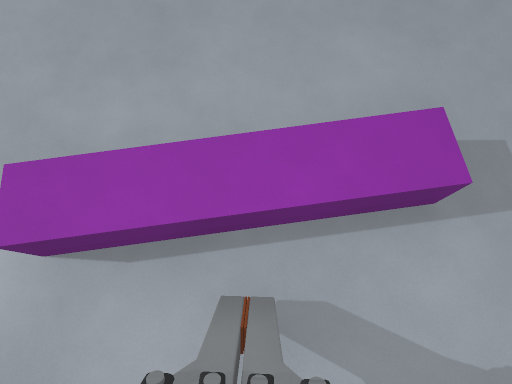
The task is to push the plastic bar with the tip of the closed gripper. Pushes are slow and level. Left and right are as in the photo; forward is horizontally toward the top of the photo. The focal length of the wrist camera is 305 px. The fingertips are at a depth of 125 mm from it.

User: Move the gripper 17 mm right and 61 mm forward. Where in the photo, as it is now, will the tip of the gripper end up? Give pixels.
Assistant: (285, 170)

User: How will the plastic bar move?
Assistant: It slides, and turns counterclockwise by about 15° (seen from above).
